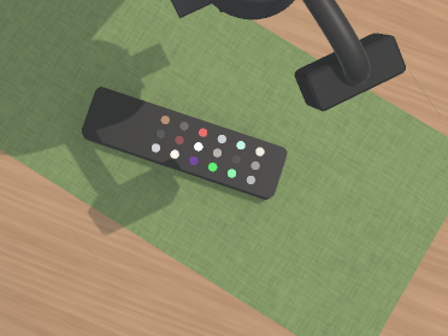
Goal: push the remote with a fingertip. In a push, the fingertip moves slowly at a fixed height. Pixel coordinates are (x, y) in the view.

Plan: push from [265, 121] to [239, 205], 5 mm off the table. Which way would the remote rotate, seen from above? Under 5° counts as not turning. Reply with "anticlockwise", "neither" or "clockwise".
clockwise

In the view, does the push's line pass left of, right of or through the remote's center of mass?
Right of it

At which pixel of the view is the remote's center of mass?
[183, 143]

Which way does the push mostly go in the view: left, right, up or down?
down
